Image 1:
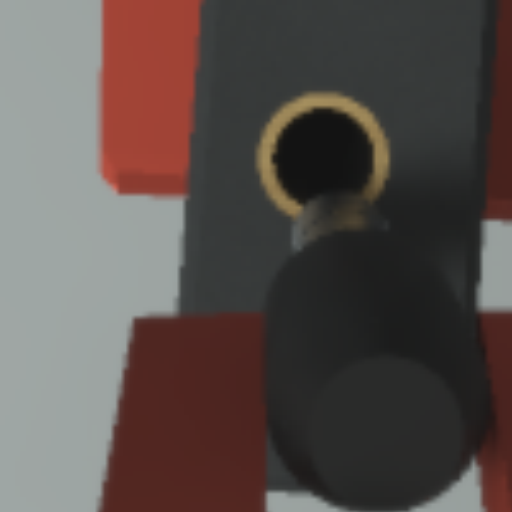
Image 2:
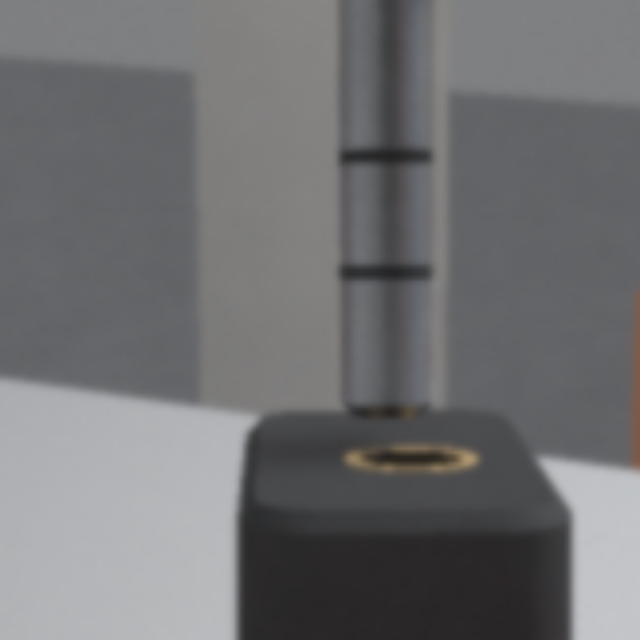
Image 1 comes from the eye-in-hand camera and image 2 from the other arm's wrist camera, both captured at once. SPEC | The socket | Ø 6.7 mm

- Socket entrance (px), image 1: (323, 159)
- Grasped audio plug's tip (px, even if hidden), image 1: (339, 237)
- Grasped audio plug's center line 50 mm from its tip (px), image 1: (380, 410)
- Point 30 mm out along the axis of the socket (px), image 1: (343, 197)
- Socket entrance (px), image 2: (411, 459)
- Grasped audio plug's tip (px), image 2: (387, 415)
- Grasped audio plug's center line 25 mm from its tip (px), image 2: (385, 36)
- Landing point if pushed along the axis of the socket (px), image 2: (387, 446)
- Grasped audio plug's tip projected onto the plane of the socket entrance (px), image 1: (338, 234)
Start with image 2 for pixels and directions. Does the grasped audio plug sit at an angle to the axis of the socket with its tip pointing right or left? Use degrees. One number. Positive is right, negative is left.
+0.2
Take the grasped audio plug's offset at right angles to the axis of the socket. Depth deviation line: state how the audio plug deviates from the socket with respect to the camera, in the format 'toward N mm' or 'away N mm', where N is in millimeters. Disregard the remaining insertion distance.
away 4.7 mm
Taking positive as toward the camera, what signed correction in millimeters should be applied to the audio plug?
+4.7 mm
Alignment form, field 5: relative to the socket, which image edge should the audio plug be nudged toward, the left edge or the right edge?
Right edge
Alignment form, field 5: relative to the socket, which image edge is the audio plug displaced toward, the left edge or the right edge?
Left edge
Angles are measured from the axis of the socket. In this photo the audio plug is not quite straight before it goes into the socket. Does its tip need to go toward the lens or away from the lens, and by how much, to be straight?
Away from the lens, 3.6°
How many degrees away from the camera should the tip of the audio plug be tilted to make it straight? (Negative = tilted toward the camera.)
3.6°
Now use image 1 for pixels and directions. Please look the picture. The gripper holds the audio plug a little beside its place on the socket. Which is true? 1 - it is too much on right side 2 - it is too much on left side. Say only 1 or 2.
1
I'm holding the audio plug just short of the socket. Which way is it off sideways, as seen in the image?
Right.
